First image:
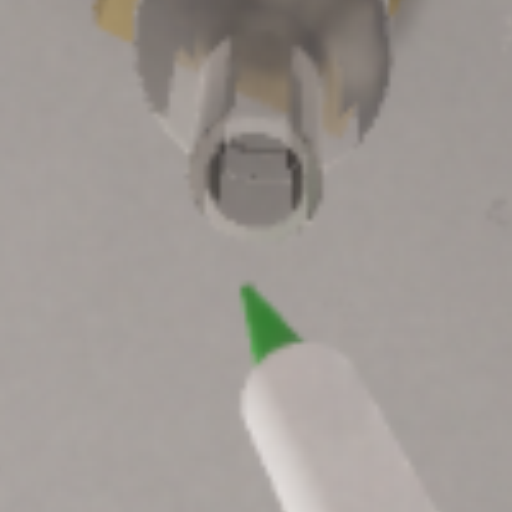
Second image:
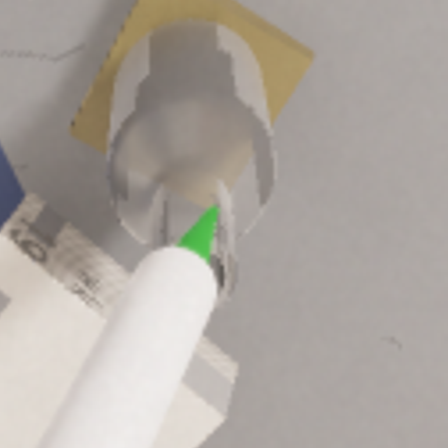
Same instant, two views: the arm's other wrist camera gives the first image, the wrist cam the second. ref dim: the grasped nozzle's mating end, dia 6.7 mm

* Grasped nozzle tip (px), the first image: (247, 290)
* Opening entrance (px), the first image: (255, 181)
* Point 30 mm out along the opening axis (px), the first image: (246, 327)
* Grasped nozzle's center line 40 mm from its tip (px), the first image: (351, 496)
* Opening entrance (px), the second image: (193, 278)
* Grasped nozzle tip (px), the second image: (213, 210)
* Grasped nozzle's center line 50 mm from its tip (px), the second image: (116, 403)
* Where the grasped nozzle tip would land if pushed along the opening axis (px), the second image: (213, 209)
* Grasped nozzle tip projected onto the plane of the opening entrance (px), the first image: (247, 288)
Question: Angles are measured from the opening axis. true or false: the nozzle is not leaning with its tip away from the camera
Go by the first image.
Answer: false
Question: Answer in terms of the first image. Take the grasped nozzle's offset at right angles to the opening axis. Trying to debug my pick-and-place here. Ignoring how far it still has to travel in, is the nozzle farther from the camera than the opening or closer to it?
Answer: Farther
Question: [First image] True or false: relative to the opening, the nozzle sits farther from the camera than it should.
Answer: True
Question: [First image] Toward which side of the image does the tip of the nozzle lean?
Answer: Left
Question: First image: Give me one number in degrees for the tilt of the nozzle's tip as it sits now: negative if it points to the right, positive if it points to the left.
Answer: +13°
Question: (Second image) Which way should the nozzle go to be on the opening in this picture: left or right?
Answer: left
